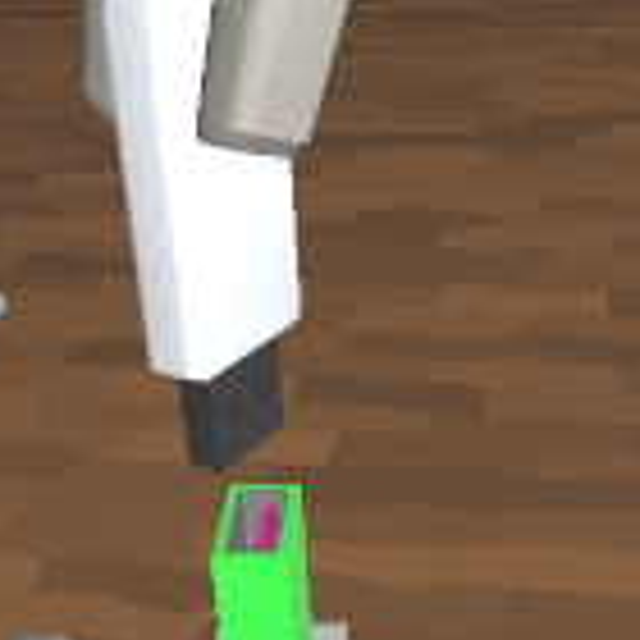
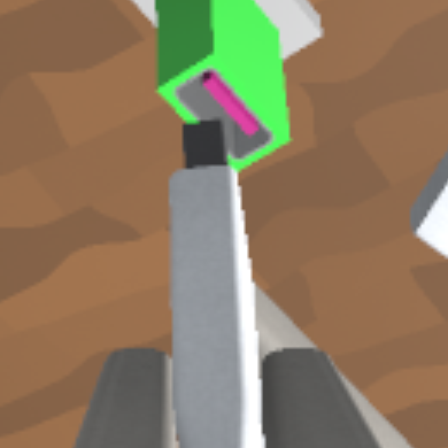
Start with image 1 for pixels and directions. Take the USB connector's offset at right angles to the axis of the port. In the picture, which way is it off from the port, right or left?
left

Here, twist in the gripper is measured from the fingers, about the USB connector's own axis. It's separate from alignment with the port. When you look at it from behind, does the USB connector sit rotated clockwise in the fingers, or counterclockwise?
counterclockwise

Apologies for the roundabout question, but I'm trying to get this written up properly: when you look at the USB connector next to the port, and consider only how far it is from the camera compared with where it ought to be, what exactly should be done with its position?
Move it closer to the camera

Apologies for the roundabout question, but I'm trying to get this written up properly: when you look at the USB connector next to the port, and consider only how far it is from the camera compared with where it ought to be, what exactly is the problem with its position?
It's too far from the camera

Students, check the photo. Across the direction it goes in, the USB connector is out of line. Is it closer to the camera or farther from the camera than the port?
Farther

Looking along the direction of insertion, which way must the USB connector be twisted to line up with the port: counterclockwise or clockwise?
counterclockwise

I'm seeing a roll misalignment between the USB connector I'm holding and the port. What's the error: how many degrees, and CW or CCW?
29° CW
